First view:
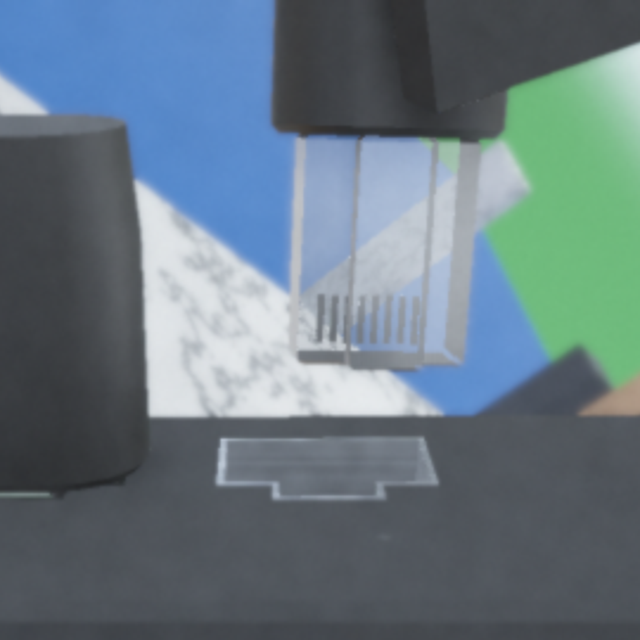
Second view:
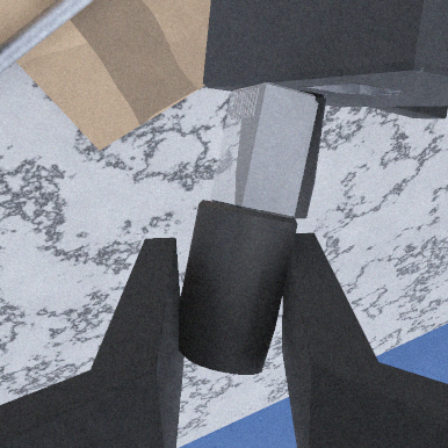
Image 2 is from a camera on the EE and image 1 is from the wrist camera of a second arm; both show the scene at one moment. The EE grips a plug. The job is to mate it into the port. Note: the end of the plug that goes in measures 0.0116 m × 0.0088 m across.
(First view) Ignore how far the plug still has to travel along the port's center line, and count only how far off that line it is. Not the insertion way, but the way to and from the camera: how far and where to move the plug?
14.6 mm closer to the camera
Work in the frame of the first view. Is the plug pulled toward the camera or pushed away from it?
pushed
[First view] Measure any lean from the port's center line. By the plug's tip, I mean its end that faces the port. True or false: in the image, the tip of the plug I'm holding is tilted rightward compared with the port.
False
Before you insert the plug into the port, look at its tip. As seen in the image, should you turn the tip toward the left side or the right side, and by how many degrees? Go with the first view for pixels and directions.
The right side, 2 degrees
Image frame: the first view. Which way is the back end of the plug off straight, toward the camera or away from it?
Away from the camera, by 7°.
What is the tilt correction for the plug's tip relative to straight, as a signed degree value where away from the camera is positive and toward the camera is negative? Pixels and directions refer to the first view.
+7°
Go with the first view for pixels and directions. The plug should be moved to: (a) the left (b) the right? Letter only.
a
